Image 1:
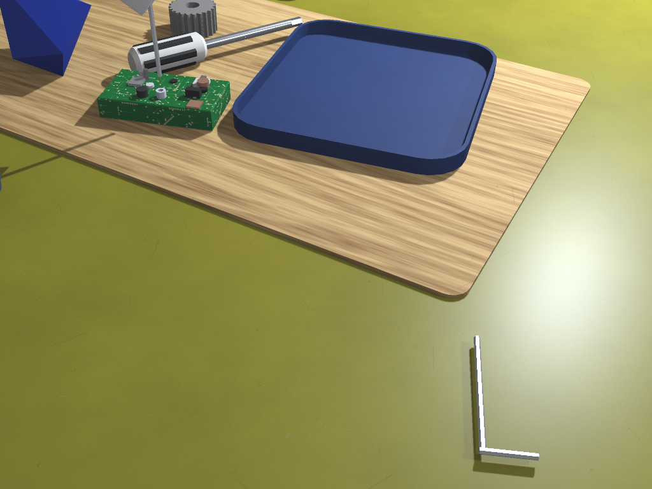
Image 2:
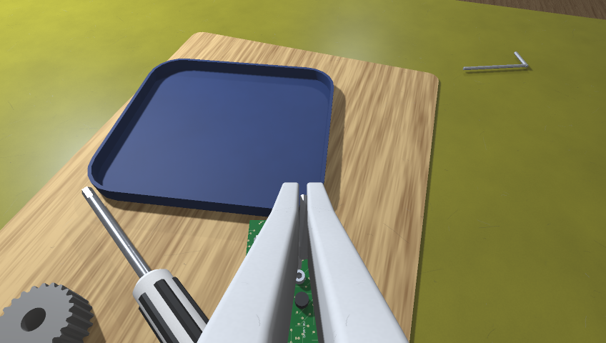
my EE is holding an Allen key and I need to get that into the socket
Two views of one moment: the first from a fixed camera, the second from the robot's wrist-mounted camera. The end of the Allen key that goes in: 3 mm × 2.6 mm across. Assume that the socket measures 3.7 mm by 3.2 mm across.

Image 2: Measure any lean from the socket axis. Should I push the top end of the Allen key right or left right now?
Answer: Left

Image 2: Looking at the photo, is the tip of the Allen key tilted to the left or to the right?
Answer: To the left.
